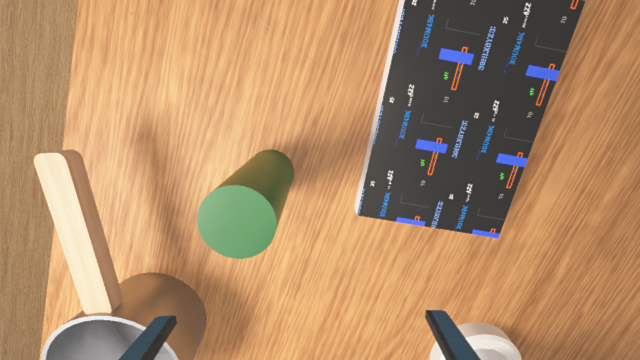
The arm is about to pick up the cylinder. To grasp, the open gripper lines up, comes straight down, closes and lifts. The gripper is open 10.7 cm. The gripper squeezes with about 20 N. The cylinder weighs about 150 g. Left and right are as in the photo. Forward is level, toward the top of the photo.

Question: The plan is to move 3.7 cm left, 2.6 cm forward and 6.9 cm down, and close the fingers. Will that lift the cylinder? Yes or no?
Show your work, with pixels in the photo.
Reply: Open fingertips: (164, 205) and (332, 201)
Their height above the table: 8.4 cm
Way in: clear.
The fingers overlap it by 3.1 cm from their tips.
Width at the pads: 4.2 cm
Once gripped, the pads press on it head-on.
Weight: about 150 g
Center of mass: (258, 191), 0.0 cm horizontally from the middle of where it's gripped
The pads can hold that.
Answer: Yes

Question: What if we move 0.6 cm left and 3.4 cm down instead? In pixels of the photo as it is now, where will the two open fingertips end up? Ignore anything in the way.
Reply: (195, 274) and (392, 269)

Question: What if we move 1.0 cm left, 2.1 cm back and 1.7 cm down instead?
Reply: (178, 329) and (389, 324)
